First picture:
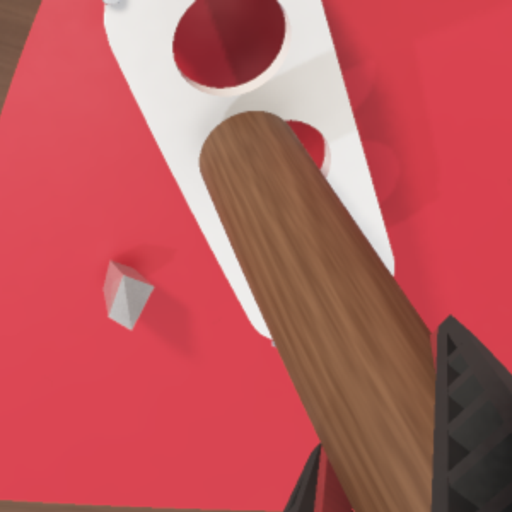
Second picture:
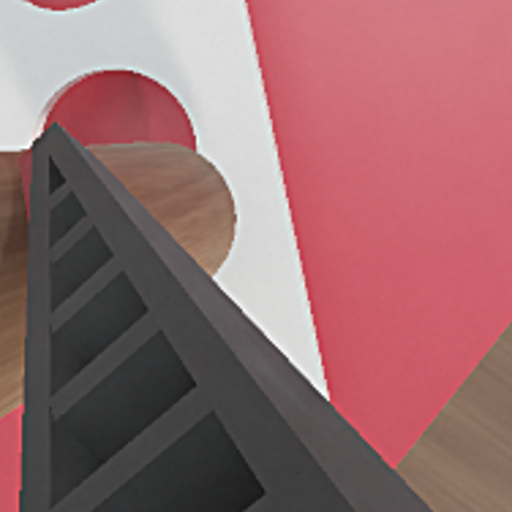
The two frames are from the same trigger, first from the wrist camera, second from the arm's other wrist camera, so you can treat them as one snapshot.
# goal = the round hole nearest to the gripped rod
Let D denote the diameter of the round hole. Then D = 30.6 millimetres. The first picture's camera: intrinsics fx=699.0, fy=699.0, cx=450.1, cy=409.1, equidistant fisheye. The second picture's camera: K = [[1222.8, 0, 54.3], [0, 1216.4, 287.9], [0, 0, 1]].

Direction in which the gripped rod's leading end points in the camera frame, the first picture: [-0.46, -0.72, 0.53]
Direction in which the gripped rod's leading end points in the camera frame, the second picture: [0.30, -0.13, 0.94]
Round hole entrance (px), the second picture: [112, 155]
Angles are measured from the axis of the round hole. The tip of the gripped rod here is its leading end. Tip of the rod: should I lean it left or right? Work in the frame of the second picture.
Left.
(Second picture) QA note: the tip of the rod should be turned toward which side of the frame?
Left
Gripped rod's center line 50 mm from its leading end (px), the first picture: [308, 264]
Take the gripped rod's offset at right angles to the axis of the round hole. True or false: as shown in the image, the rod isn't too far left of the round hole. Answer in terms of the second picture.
True
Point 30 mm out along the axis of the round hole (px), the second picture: [68, 163]
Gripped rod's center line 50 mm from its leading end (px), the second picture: [74, 248]
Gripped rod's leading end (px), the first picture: [248, 156]
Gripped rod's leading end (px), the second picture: [158, 220]
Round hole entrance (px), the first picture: [280, 168]
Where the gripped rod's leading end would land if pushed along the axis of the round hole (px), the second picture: [166, 216]
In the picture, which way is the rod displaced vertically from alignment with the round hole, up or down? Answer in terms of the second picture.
Down
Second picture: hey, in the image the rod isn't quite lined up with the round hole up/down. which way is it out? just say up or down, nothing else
down
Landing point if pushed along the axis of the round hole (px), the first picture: [242, 143]
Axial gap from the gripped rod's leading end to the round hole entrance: 7.9 mm
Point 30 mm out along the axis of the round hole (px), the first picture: [310, 223]
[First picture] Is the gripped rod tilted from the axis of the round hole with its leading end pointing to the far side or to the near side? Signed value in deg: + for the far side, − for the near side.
-1
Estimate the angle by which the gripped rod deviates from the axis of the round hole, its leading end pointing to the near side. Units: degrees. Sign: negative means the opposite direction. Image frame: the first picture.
+1
